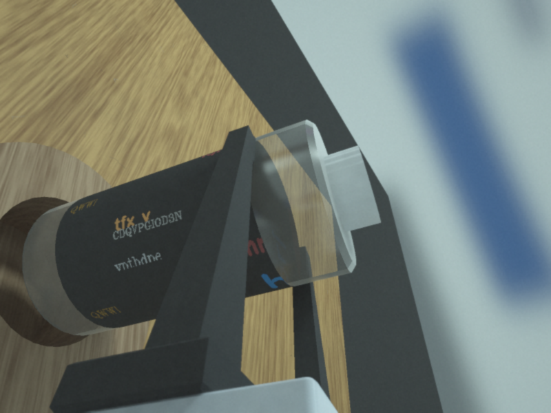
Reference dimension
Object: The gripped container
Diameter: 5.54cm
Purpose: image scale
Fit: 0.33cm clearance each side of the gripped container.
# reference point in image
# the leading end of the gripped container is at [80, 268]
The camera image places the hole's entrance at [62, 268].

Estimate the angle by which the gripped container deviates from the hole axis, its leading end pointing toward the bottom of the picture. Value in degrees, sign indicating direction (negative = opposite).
0.9
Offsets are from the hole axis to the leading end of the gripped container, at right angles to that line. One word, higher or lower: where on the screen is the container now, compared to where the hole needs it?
lower
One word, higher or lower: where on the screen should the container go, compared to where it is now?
higher
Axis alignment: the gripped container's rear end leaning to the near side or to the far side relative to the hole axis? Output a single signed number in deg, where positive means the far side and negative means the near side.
-0.4
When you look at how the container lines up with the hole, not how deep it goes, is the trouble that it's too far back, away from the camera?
Yes
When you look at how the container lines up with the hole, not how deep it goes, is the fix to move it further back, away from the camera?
No
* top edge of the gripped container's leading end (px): [63, 211]
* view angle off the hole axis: 45.2°
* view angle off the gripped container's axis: 46.8°
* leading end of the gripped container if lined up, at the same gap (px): [69, 266]
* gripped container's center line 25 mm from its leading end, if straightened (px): [129, 255]
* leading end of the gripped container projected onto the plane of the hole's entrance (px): [72, 270]
